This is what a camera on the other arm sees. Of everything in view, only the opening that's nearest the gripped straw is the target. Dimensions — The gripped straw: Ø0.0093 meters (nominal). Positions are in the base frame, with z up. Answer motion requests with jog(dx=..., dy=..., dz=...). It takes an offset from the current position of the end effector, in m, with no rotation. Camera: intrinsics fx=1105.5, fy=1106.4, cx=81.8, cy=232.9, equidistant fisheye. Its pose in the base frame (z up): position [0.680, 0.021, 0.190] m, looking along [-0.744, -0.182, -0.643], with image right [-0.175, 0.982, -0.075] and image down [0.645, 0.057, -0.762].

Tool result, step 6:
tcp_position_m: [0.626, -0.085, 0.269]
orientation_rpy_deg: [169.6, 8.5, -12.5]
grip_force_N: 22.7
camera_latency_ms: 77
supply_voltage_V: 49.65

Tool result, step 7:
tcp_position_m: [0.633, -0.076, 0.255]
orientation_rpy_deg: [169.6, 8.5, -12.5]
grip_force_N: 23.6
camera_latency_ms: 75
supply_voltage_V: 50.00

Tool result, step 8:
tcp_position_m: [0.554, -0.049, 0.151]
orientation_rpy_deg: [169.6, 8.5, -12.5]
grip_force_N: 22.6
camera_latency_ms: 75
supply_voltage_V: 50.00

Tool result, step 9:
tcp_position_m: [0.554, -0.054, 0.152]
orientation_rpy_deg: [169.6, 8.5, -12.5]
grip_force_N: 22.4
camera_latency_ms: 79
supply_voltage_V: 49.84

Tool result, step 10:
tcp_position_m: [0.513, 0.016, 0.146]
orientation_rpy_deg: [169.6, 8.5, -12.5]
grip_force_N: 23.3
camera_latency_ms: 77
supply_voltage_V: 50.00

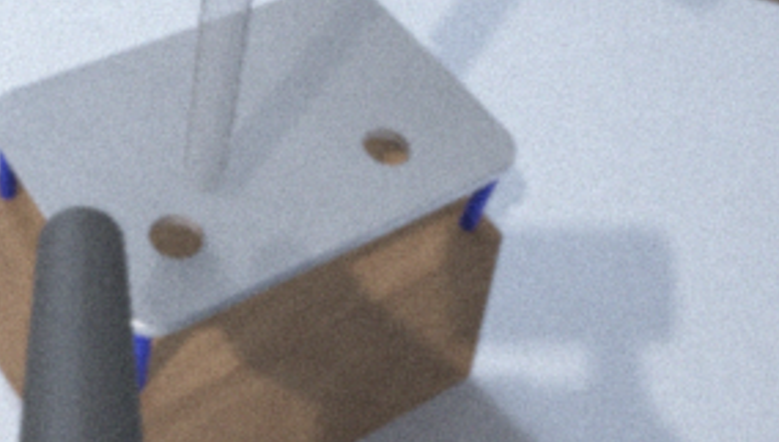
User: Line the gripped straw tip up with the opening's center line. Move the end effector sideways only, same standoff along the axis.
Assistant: jog(dx=0.007, dy=-0.003, dz=-0.001)
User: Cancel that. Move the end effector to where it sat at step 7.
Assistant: jog(dx=0.120, dy=-0.092, dz=0.109)
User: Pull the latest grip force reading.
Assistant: 23.3 N
